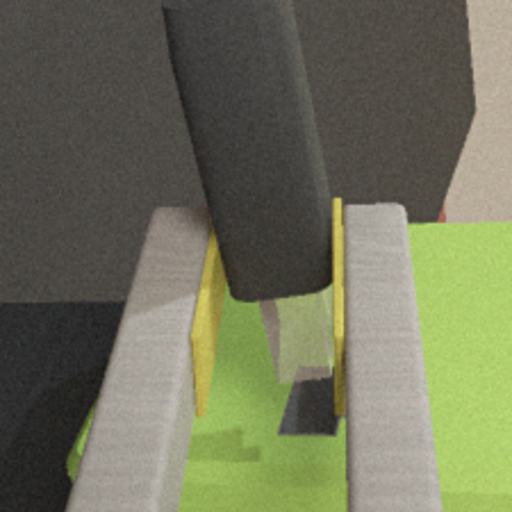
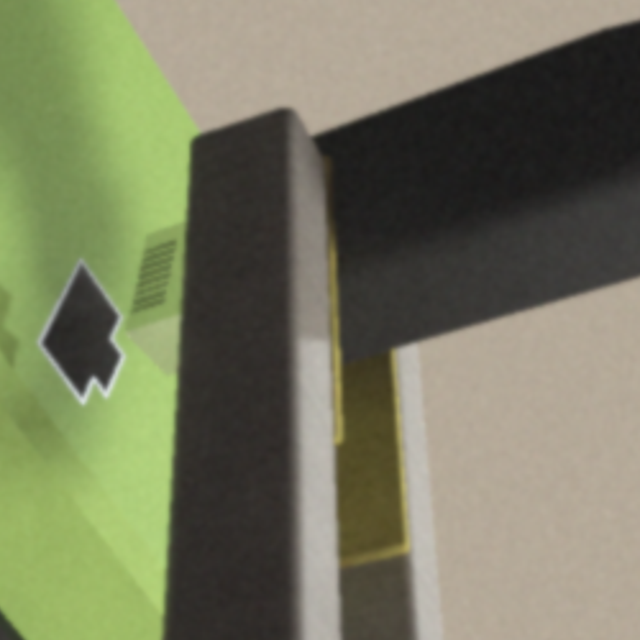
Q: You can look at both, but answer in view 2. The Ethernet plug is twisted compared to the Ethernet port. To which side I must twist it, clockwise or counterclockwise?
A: Clockwise
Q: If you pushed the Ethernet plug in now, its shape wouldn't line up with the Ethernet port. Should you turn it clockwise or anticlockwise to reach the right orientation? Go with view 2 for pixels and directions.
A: Turn it clockwise.
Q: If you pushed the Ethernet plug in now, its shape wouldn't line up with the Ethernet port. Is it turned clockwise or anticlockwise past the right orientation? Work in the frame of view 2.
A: It's turned anticlockwise past it.
